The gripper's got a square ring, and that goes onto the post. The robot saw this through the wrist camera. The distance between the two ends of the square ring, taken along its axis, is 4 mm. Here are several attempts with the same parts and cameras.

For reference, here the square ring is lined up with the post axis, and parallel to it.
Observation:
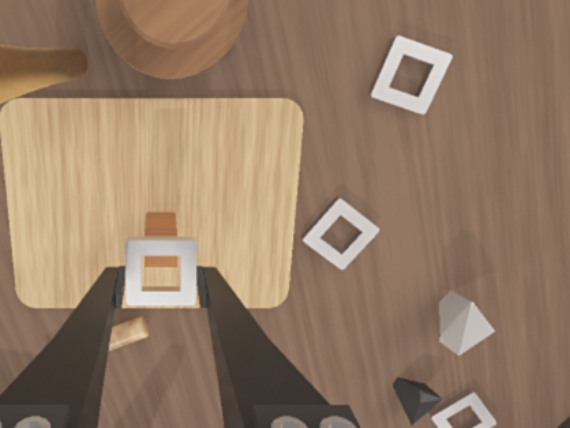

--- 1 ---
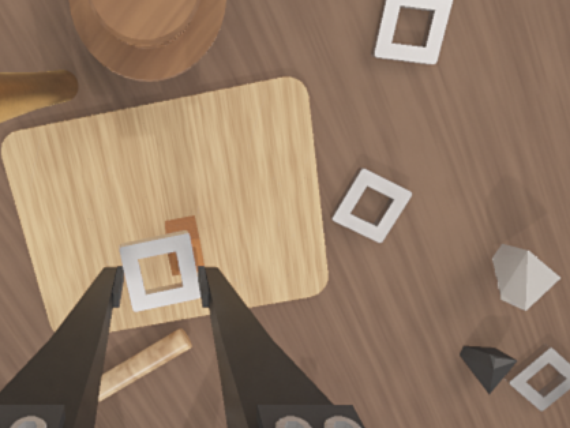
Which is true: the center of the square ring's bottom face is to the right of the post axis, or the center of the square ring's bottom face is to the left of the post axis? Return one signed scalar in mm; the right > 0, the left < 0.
-9.5
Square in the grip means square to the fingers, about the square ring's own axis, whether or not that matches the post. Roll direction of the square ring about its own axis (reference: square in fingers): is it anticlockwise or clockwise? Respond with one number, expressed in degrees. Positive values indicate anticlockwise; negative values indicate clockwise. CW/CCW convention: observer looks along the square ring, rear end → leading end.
11
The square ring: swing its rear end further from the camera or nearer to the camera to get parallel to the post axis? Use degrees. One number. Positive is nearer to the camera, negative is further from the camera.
-1
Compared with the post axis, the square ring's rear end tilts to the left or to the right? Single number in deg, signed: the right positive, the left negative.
4
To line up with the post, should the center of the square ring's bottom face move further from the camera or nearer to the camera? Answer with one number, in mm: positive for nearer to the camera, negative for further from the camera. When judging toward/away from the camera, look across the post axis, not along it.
0.7
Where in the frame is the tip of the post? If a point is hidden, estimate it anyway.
(185, 259)
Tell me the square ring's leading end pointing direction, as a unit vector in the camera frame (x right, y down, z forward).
[-0.07, -0.28, 0.96]

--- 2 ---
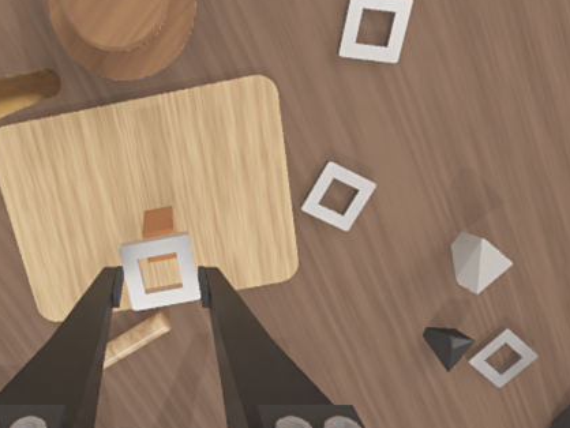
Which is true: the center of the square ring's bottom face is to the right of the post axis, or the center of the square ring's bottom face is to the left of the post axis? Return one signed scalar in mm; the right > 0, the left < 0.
-0.1
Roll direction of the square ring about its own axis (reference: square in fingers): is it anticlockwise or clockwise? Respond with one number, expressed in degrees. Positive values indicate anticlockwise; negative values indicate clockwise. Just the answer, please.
11
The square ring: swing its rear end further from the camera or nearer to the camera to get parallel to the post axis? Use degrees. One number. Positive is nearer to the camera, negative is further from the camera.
0
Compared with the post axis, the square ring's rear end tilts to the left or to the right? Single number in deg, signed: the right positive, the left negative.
0
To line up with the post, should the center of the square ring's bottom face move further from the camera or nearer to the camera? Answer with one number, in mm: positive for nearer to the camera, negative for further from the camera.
0.0
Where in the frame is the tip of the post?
(160, 247)
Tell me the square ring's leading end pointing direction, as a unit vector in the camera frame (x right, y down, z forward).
[0.00, -0.32, 0.95]

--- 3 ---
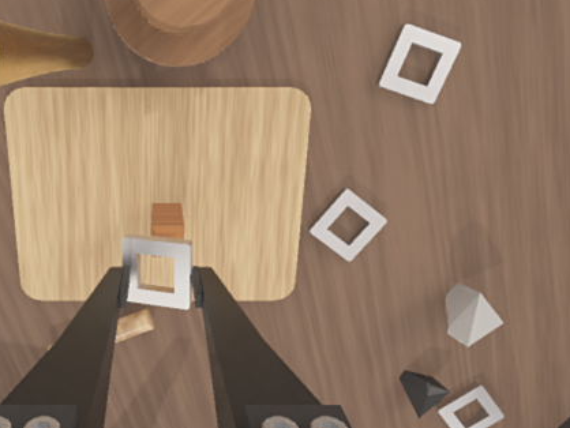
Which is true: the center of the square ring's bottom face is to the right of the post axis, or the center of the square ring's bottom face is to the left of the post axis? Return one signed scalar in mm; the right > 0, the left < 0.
-3.2
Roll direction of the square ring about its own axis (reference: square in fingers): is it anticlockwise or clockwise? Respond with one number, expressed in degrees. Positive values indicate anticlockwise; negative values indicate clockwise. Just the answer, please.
0
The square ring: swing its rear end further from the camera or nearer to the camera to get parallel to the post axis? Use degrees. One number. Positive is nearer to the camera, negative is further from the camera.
2
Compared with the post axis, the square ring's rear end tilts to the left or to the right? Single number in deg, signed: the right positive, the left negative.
-17
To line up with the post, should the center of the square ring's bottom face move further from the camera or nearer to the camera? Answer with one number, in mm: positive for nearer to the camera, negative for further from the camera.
4.2
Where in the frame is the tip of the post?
(167, 243)
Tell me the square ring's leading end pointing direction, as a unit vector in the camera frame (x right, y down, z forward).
[0.29, -0.34, 0.90]

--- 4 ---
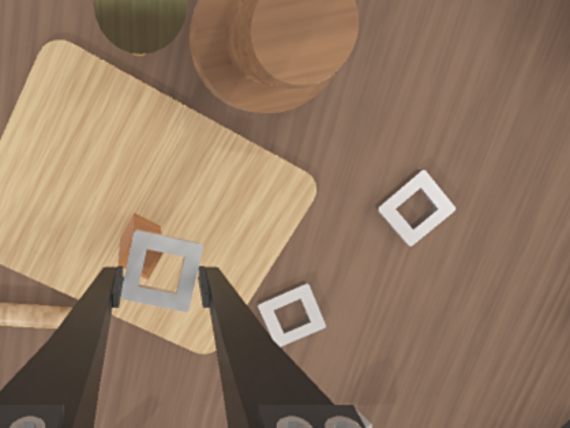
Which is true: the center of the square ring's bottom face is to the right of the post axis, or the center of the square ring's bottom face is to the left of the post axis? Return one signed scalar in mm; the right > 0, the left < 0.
7.1
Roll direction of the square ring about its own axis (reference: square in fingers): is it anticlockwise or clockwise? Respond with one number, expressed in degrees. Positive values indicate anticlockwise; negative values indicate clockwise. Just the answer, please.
-12
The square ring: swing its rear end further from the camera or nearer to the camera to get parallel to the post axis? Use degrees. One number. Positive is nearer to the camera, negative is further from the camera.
-11
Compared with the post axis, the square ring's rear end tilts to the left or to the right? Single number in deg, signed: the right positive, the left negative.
1
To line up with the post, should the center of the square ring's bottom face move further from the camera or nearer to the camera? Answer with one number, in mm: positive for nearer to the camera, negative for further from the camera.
1.7
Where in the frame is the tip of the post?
(140, 260)
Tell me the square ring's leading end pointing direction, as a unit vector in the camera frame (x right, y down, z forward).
[-0.04, -0.12, 0.99]

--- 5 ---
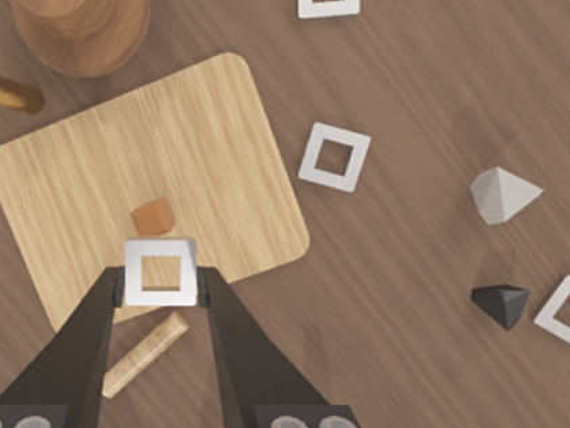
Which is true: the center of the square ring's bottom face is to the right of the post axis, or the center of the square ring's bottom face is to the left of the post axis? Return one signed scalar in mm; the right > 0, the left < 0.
6.0
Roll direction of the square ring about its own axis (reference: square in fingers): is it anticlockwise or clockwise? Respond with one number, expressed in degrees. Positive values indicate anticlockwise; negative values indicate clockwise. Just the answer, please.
0
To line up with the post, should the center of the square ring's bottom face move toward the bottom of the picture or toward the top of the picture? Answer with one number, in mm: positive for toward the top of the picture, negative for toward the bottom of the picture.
13.9
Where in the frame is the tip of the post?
(149, 222)
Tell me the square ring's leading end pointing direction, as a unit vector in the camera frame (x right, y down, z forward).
[0.00, -0.32, 0.95]

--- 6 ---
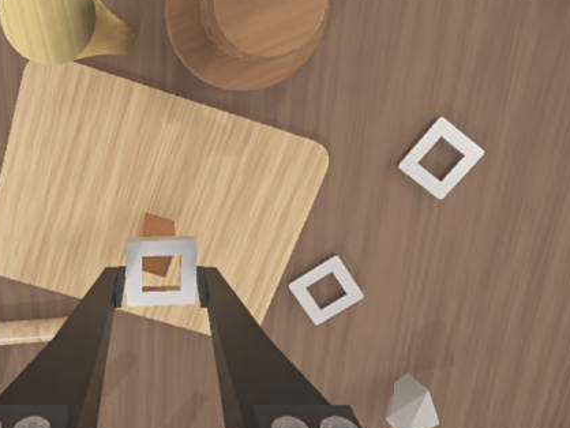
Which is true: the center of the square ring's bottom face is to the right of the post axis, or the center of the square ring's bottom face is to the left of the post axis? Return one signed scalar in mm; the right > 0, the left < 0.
2.2
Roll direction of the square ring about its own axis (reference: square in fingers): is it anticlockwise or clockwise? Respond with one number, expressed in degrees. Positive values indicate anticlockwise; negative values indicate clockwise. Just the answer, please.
0
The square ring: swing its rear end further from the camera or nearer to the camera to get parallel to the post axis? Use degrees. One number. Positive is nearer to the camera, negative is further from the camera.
1
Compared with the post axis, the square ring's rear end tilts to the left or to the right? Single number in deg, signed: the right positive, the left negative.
5
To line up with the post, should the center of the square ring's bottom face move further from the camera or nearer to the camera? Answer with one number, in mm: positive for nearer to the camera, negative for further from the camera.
1.8
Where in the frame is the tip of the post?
(154, 259)
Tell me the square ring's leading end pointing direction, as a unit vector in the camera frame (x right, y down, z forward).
[-0.09, -0.34, 0.94]

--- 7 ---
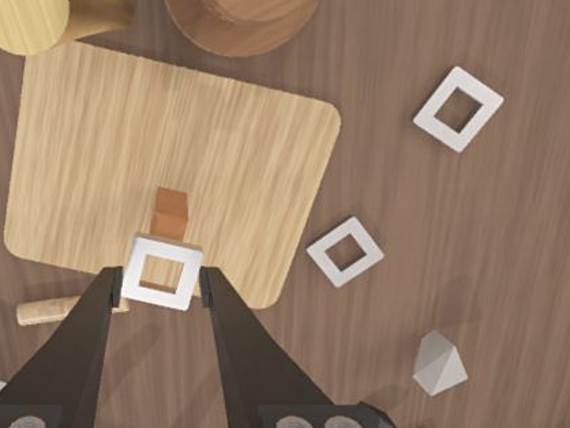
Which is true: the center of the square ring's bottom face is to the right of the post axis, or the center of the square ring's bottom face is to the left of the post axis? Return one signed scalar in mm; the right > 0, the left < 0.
-1.5
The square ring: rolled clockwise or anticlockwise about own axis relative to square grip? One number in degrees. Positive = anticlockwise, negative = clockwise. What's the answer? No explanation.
-13
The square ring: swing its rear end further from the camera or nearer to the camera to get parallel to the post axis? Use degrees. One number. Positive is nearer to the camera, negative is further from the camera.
4
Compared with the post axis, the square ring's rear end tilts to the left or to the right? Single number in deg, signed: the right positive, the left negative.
-2
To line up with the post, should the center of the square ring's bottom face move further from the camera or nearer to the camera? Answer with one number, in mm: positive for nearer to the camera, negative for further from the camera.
9.5
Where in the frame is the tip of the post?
(167, 233)
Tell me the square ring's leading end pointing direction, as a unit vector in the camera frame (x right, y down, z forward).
[0.06, -0.44, 0.89]
